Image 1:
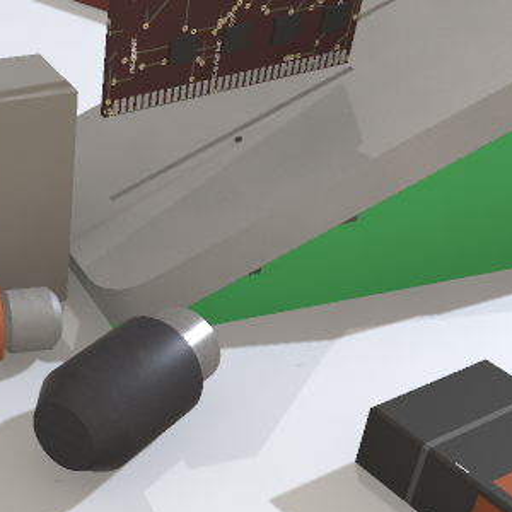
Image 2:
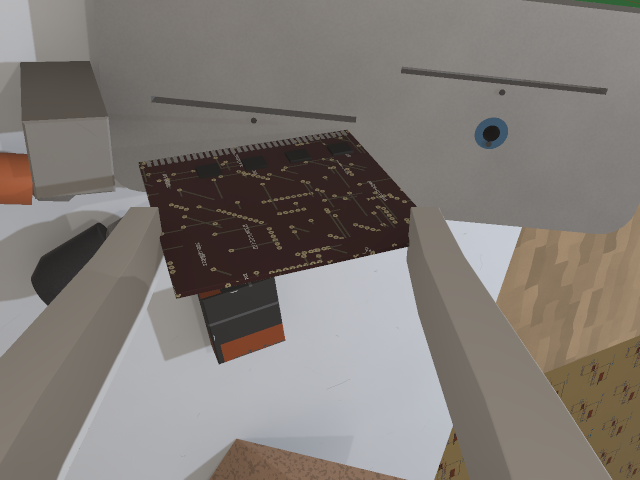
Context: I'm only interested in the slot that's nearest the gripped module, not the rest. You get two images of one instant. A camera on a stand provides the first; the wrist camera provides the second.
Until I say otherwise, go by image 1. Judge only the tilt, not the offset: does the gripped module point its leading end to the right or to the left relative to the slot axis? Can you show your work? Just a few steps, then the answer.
Leading end at (228, 88)
10 mm back along its center line: (235, 48)
If it were straight, that would be at (219, 52)
The difference has a component of 16.3 px to the right
At about 4.49 px/mm, that's 16.3 / 4.49 = 3.6 mm
Its rear end leans asin(3.6 / 10) = 21° that way, so its leading end points to the left
=> left
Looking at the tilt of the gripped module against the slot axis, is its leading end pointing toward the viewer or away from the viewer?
toward
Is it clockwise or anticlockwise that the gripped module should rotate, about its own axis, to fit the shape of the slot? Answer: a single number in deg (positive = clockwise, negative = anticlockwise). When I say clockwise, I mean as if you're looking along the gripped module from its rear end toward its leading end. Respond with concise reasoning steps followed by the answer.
Across its leading end, its midline runs from (107, 116) to (341, 63)
Matched to the slot, that would run from (100, 109) to (349, 69)
So it's rolled about 6° anticlockwise
=> 6
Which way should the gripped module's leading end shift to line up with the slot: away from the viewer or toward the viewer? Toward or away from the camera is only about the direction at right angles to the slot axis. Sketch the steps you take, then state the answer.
Image 1: leading end at (228, 88), slot at (231, 133)
Image 2: leading end at (248, 147), slot at (254, 109)
Let g be the gap along the axis, d the offset away from image 1's camera, and s the offset to the right in image 1
s ≈ 2.2 mm
In image 1 it looks 10.2 mm out along the axis: 0.83 g + 0.56 d = 10.2
In image 2 it looks 11.9 mm out along the axis: 0.34 g - 0.93 d + 0.12 s = 11.9
Solving: g = 16.6 mm, d = -6.4 mm
=> away
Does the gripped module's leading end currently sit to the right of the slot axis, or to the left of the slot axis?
right
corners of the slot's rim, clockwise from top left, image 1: (111, 195), (346, 67), (351, 70), (115, 199)
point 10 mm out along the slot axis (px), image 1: (222, 100)
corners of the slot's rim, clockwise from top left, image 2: (153, 96), (354, 116), (353, 122), (153, 102)
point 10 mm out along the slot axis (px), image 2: (251, 119)
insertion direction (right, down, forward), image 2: [0.00, -0.52, 0.86]
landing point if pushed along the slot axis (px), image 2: (253, 128)
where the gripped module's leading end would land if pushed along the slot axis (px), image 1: (243, 145)
